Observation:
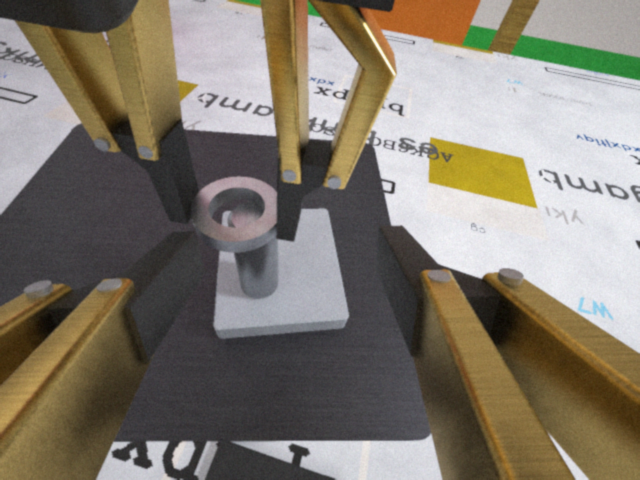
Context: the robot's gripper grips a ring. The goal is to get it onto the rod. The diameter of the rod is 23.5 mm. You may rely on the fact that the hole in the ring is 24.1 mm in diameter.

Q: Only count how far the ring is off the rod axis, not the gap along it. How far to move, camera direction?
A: 1 mm away from the camera.
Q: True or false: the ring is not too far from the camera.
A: True
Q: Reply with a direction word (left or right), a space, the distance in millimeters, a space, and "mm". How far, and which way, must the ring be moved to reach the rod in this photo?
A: right 6 mm
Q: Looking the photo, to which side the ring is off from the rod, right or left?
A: Left
